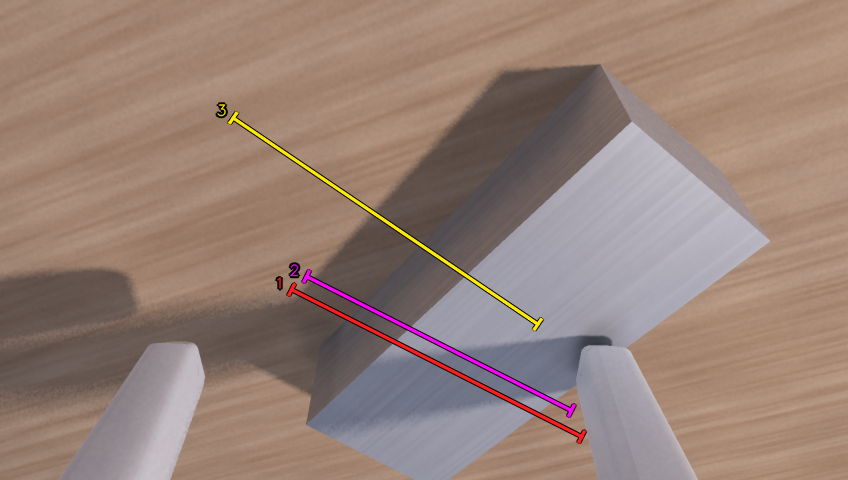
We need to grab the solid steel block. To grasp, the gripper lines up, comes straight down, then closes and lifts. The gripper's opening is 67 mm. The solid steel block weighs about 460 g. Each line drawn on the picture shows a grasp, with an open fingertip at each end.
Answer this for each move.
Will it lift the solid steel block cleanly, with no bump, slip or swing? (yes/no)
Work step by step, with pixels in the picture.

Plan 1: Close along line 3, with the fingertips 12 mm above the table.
Open fingertips: (233, 117) and (537, 324)
Way in: a finger hits the solid steel block at (568, 346).
Answer: no
